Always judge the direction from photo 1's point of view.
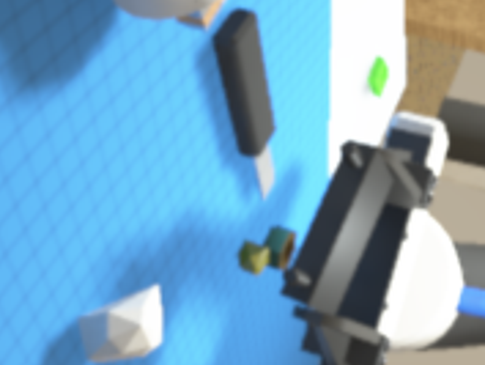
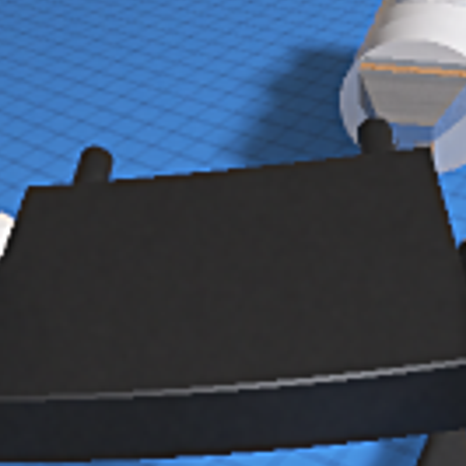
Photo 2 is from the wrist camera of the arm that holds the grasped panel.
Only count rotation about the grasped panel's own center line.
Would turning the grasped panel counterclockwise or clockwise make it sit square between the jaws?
Counterclockwise
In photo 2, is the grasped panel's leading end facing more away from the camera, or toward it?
Away
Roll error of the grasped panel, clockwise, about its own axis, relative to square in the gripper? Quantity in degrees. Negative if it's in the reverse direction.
7
